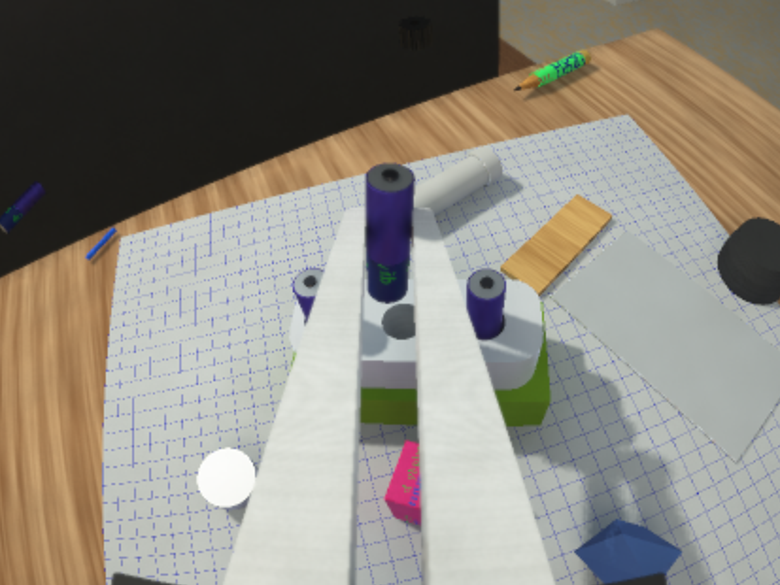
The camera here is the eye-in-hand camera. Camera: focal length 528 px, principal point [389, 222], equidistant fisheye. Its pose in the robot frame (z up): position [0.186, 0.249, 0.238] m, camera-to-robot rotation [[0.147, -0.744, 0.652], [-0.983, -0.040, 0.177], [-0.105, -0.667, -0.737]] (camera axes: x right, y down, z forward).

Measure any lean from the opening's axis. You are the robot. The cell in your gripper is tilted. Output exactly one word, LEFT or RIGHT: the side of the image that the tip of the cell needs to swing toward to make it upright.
RIGHT
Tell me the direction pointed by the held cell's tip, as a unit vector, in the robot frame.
[-0.09, 0.11, -0.99]
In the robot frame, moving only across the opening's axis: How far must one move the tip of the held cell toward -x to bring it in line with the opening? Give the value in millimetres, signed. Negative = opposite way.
-4.7
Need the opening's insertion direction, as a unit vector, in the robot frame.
[0.00, 0.00, -1.00]
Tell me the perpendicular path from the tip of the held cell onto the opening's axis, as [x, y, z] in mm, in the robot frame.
[4.7, -2.4, 0.0]
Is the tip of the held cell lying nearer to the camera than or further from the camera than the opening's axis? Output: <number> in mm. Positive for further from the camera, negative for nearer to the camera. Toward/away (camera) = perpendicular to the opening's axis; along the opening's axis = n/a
-3.8
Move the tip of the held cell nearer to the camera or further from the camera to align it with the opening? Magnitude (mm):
3.8 mm further
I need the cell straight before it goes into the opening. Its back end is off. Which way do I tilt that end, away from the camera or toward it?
Toward the camera.
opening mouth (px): [402, 321]
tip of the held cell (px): [387, 288]
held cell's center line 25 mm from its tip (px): [388, 238]
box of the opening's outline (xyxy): [381, 303, 424, 339]
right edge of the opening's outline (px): [423, 317]
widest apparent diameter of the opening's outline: 43 px
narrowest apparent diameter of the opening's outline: 36 px
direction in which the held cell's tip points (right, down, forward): [-0.02, 0.72, 0.69]
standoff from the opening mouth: 29.9 mm
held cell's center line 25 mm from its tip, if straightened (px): [378, 242]
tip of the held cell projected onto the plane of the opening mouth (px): [395, 330]
